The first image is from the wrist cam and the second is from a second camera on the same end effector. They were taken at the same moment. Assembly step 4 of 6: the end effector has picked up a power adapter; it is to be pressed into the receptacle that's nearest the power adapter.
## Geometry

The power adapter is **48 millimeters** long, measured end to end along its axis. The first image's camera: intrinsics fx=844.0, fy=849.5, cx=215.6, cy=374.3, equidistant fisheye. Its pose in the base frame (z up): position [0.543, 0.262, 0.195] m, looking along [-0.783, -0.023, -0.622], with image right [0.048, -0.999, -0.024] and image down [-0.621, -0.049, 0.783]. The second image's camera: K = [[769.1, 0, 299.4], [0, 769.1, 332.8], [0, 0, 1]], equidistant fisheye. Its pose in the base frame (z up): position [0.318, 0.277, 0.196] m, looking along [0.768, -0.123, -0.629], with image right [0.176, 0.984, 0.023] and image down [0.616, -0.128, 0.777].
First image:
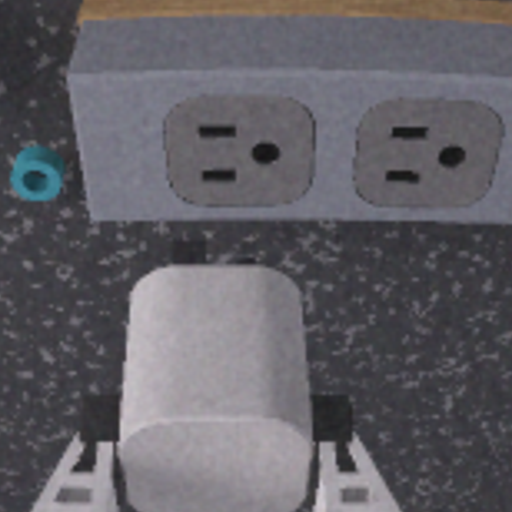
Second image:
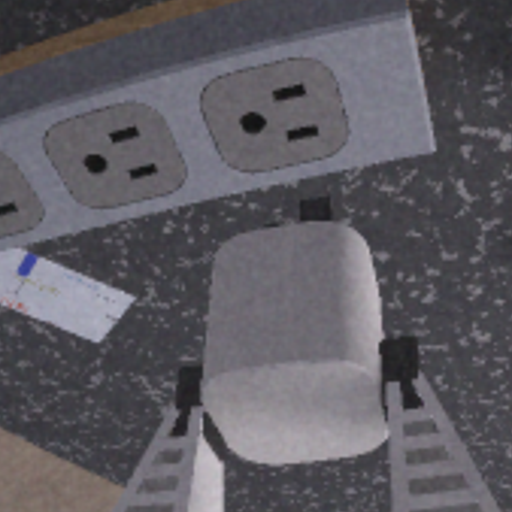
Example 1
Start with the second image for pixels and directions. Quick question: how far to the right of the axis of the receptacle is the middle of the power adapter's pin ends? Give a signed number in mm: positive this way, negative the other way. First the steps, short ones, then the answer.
Tip at (298, 225), receptacle at (275, 118)
Gap along the axis ≈ 38.6 mm
Pushed straight in, it lands at (295, 120)
Its miss has a component of 19.9 px to the right
Scale that way ≈ 4.03 px/mm
Offset = 19.9 / 4.03 = 4.9 mm
Answer: 4.9
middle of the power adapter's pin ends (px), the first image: (216, 264)
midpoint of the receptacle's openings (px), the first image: (240, 153)
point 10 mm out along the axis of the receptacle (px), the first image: (240, 180)
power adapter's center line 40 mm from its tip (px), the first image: (216, 434)
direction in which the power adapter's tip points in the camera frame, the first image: [0.00, -0.78, 0.62]
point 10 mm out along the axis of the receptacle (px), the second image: (275, 142)
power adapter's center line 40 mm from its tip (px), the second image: (298, 380)
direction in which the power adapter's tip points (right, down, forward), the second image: [0.00, -0.78, 0.62]
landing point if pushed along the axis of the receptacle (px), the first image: (220, 146)
